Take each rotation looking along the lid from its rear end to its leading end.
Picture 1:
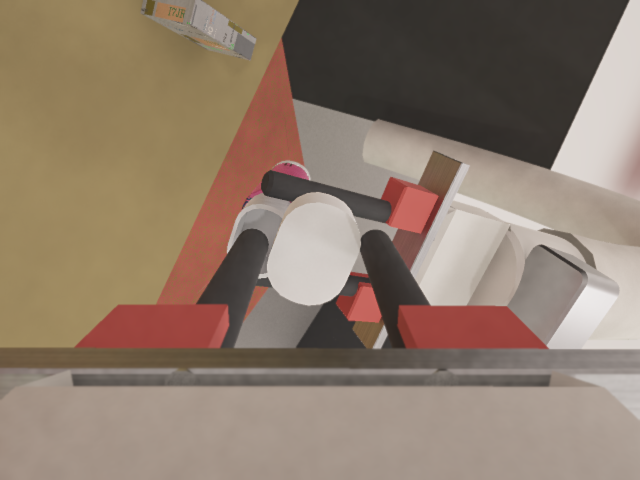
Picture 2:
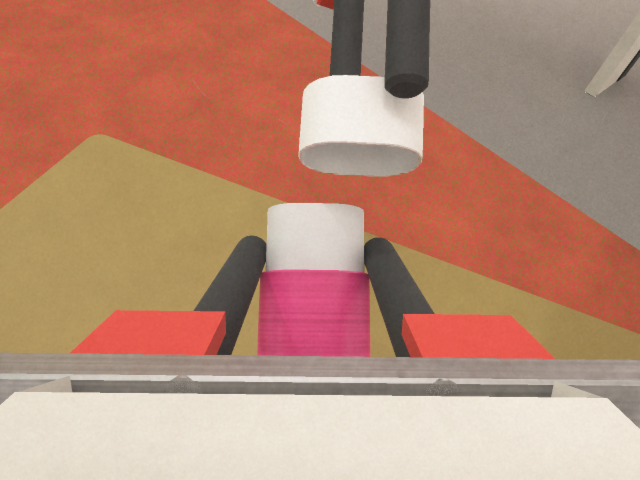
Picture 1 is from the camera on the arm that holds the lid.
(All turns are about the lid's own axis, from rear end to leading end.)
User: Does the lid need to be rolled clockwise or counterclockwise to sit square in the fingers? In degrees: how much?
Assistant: counterclockwise, 22°

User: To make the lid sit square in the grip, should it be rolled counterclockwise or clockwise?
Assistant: counterclockwise
